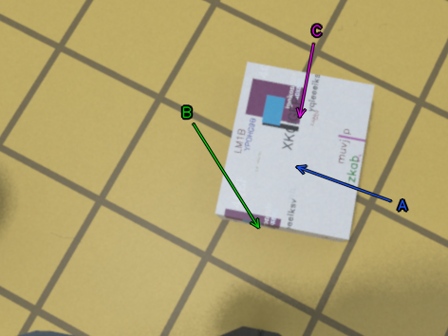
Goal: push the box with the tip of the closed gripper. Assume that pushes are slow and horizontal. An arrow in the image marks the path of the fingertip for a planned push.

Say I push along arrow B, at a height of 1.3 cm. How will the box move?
It slides, and turns counterclockwise by about 30° (seen from above).

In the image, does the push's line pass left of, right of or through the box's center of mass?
Left of it

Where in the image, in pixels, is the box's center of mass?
(294, 154)

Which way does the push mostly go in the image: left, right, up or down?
down

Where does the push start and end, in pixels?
From (193, 124) to (258, 227)
